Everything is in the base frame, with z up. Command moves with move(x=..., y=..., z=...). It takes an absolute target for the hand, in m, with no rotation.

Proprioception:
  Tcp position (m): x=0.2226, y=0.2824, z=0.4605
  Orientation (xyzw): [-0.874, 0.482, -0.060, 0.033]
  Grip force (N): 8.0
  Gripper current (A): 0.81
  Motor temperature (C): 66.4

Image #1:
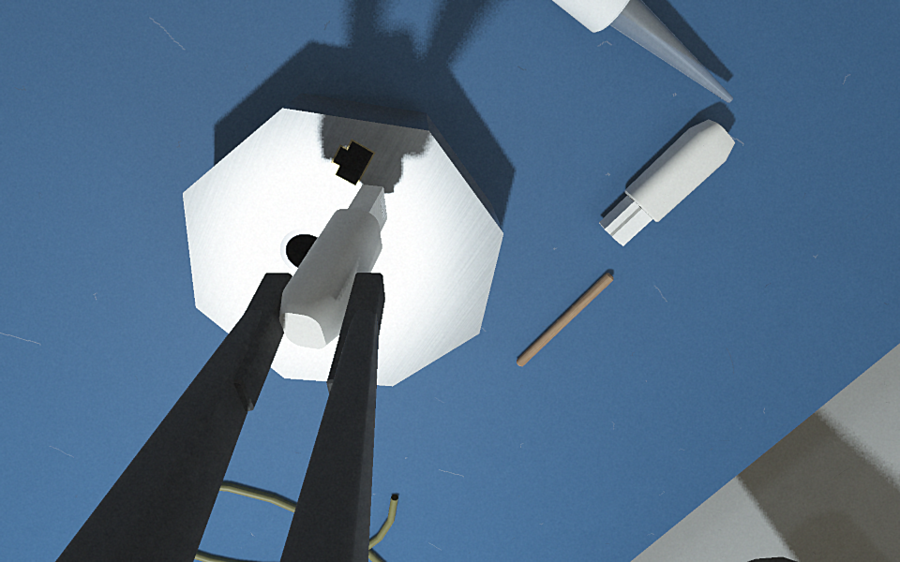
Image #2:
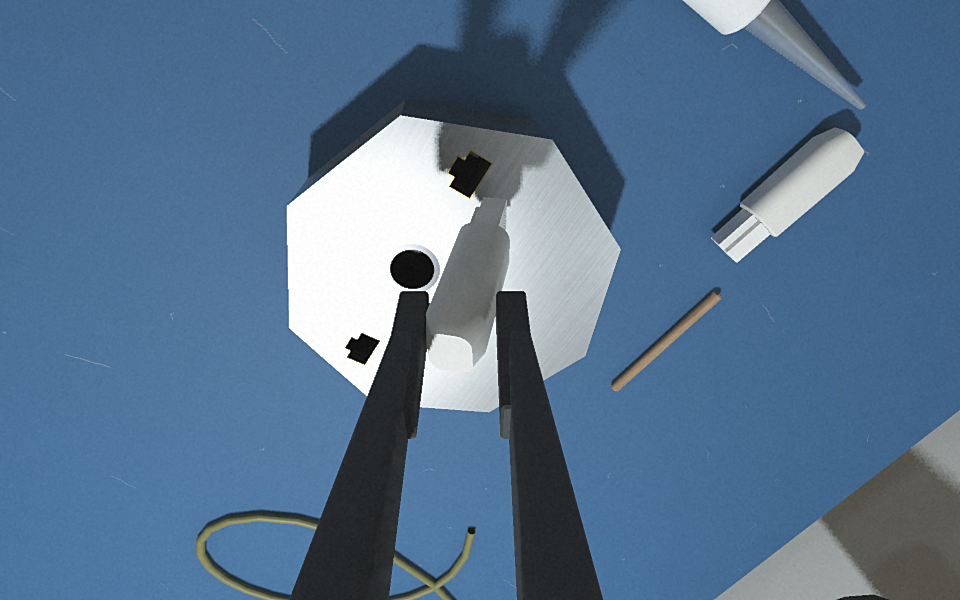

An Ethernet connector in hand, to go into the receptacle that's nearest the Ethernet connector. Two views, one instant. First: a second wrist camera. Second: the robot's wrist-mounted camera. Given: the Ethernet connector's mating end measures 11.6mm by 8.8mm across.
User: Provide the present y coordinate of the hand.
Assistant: 0.2824
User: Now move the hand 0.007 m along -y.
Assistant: move(x=0.2226, y=0.2754, z=0.4605)
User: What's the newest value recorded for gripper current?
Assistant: 0.81 A
